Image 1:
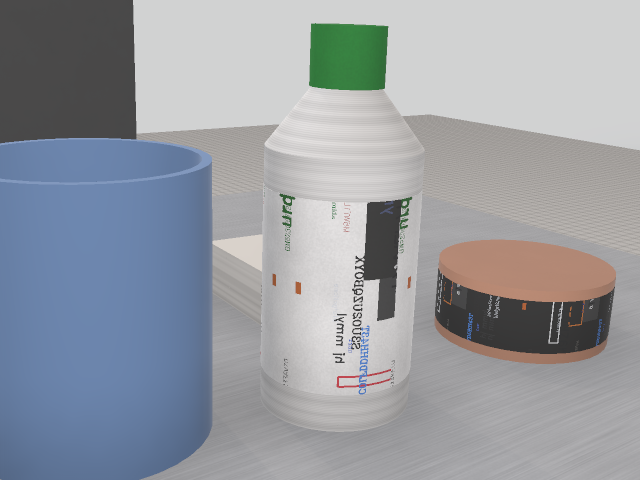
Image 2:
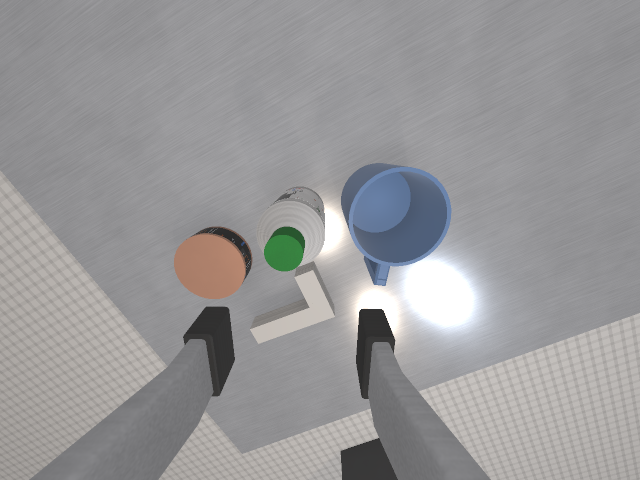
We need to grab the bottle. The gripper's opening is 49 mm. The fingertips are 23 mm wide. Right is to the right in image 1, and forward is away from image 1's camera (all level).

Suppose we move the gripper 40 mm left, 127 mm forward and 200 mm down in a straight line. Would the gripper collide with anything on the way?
No
